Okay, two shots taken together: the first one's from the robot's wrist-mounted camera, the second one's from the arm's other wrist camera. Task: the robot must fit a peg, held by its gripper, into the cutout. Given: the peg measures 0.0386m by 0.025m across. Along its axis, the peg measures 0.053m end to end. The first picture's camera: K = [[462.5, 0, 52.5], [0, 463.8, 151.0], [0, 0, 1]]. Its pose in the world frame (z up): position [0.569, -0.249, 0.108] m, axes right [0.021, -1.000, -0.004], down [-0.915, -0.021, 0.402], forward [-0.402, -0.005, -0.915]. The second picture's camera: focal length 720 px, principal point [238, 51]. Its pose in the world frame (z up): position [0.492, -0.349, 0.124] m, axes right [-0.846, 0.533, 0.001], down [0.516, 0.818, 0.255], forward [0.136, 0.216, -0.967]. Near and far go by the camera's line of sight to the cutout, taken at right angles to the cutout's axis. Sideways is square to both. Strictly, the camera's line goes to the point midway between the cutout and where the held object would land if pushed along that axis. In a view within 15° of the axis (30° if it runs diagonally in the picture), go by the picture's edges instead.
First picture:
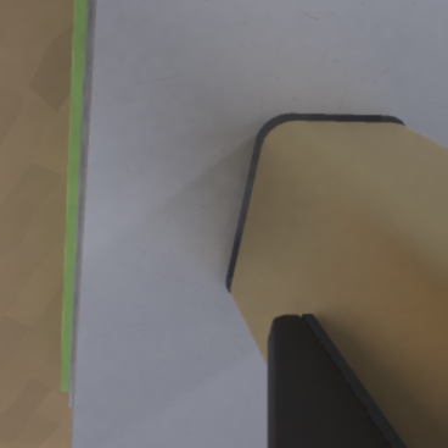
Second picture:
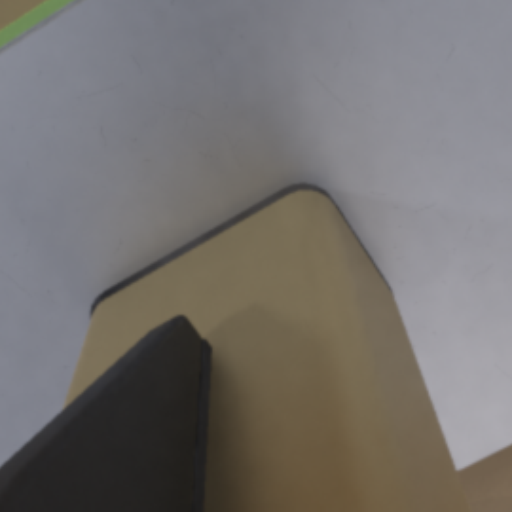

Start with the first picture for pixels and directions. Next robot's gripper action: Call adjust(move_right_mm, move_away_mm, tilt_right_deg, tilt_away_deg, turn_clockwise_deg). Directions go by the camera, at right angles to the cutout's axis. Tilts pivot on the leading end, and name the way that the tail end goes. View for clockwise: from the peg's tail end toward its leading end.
adjust(0.2, -0.2, 0, 0, 0)
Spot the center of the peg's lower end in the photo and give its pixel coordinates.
[314, 223]
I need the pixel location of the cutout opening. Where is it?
[309, 216]
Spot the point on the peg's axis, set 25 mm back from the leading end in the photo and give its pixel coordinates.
[413, 328]
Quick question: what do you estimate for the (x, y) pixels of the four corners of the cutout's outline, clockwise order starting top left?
[261, 112], [415, 115], [349, 301], [221, 299]
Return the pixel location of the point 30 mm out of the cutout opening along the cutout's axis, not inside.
[432, 344]
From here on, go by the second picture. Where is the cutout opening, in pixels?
[241, 309]
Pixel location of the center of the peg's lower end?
[243, 316]
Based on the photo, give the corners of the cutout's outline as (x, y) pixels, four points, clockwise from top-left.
[76, 306], [314, 170], [406, 311], [176, 434]
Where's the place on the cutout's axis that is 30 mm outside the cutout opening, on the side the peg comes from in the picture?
[243, 486]
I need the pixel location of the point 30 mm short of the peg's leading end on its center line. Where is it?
[246, 500]
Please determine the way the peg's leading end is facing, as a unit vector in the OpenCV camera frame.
[0.00, -0.25, 0.97]
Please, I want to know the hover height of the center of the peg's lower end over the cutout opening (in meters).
0.002 m
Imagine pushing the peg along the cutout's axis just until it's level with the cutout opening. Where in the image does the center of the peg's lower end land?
[243, 308]
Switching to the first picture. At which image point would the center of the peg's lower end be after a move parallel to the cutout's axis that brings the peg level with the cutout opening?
[309, 217]
